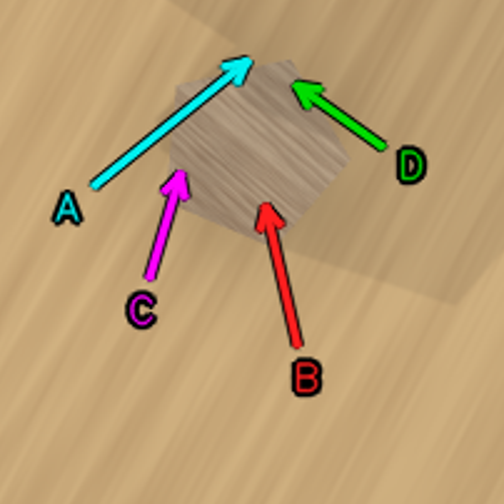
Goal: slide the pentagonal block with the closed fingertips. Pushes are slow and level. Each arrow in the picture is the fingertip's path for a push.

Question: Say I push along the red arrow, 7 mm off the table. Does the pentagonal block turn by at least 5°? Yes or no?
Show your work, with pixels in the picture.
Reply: The push goes from (297, 344) to (265, 207).
In the picture, it goes mostly up.
The center of mass is at (249, 154).
The push's line passes through the center of mass.
Pushing up, through the center of mass, slides it with almost no turn.
Answer: No
